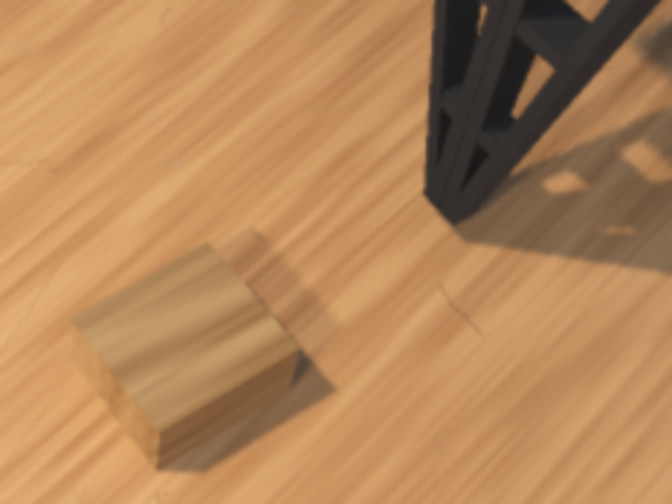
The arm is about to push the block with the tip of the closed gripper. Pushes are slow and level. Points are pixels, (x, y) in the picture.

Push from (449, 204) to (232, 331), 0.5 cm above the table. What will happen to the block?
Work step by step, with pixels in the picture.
In the picture, it goes mostly left.
The center of mass is at (182, 354). Projected to the push's height, it's at (181, 360).
The push's line passes through the center of mass.
Pushing left, through the center of mass, slides it with almost no turn.
Answer: It slides along with almost no turn.
